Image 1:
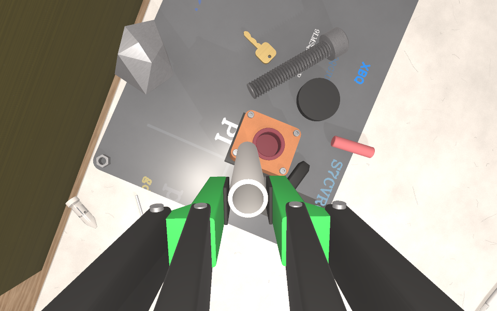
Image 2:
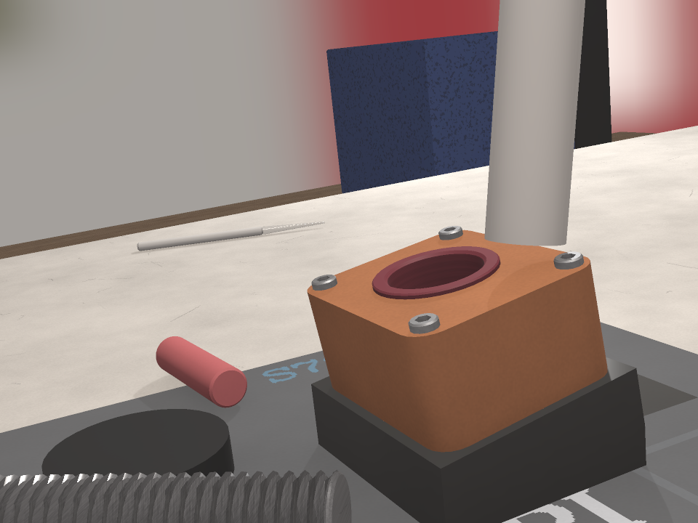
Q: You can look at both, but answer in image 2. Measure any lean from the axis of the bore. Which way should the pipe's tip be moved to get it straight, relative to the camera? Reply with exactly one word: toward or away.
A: away

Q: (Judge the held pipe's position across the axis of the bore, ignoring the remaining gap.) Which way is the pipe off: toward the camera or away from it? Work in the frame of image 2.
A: Toward the camera, 6.3 mm.

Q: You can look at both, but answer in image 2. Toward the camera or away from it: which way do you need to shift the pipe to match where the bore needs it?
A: Away

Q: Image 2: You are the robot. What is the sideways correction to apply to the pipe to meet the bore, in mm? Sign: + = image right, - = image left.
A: -23.1 mm

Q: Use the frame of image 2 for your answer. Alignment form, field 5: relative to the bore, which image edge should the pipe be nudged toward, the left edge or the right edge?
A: Left edge

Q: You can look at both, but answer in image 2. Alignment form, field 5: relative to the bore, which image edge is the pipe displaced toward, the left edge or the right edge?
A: Right edge

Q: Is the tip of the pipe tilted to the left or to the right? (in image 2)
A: The tip is tilted to the left.

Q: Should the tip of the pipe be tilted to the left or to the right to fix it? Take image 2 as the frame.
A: The tip should be tilted to the right.
